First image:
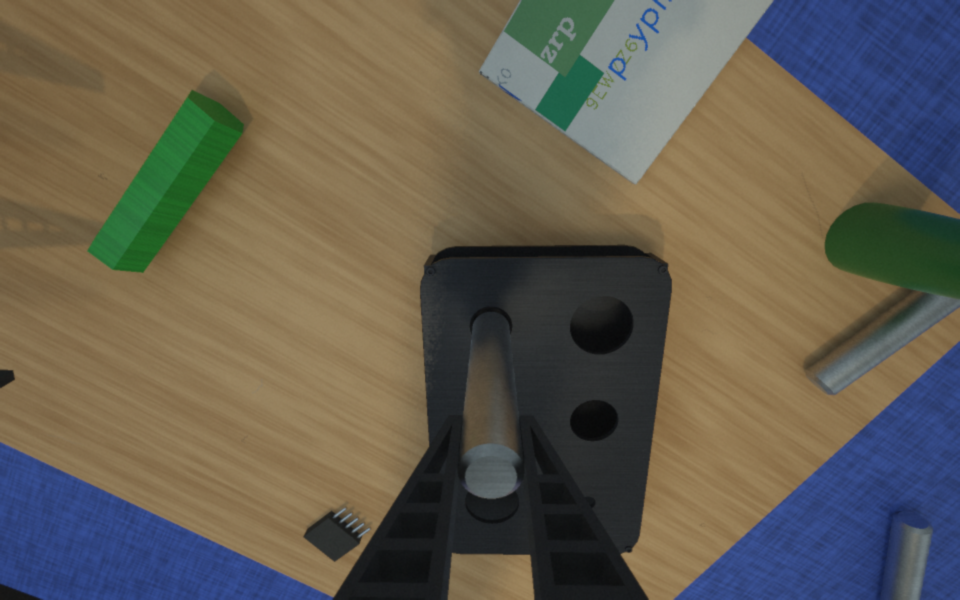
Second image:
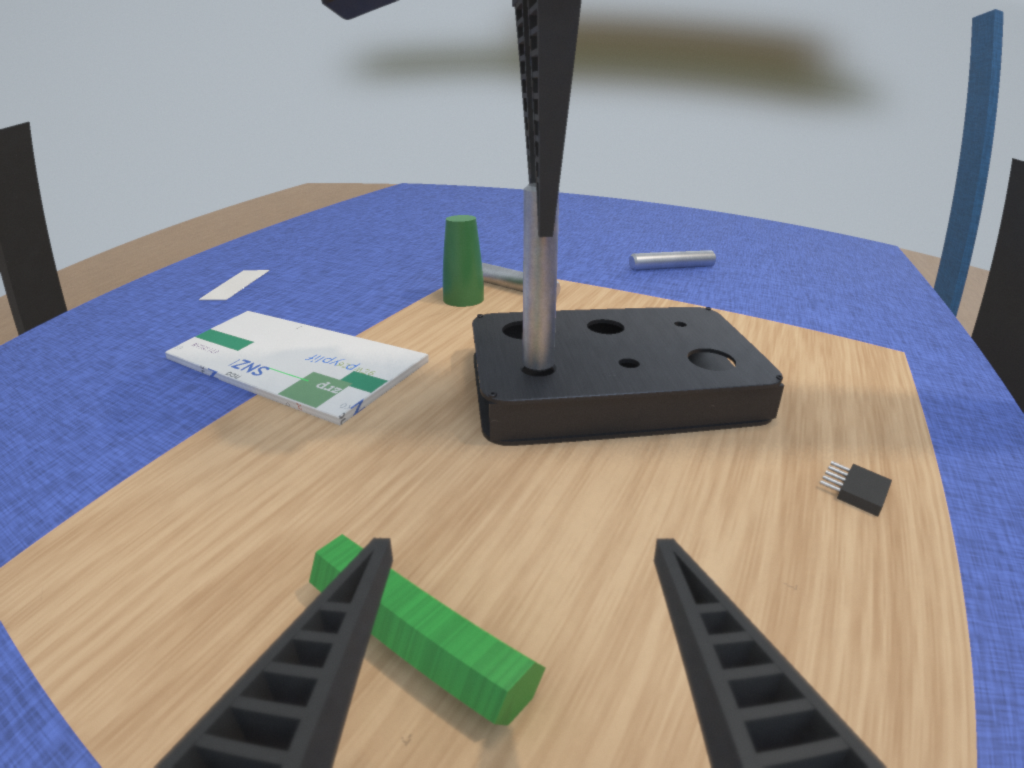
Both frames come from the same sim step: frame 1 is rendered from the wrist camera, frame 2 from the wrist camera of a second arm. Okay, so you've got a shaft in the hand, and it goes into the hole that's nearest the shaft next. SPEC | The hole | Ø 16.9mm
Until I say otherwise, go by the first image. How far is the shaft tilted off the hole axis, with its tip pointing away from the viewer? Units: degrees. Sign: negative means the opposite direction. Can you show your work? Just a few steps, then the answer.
Tip at [490, 327]
50 mm back along its center line: [490, 383]
If it were straight, that would be at [491, 383]
The difference has a component of 0.0 px away from the viewer
At about 2.59 px/mm, that's 0.0 / 2.59 = 0.0 mm
Its rear end leans asin(0.0 / 50) = 0° that way
Final answer: 0
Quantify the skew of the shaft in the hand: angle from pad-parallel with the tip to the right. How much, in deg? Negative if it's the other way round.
0
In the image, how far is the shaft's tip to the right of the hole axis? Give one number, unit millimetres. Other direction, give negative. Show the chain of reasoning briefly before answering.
Tip at [490, 327], hole at [490, 326]
Gap along the axis ≈ 1.2 mm
Pushed straight in, it lands at [490, 326]
Its miss has a component of 0.0 px to the left
Scale that way ≈ 2.2 px/mm
Offset = 0.0 / 2.2 = 0.0 mm
Final answer: 0.0
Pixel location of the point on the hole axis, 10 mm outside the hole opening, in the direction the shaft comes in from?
[491, 335]
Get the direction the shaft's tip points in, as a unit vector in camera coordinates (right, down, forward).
[0.02, -0.31, 0.95]
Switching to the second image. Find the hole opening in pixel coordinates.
[538, 367]
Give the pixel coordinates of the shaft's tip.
[538, 365]
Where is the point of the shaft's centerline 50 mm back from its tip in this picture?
[540, 275]
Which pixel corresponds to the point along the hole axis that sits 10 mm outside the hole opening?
[538, 350]
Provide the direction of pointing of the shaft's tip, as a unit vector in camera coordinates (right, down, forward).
[0.00, 0.87, 0.49]
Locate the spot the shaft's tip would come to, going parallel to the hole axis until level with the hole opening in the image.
[538, 367]
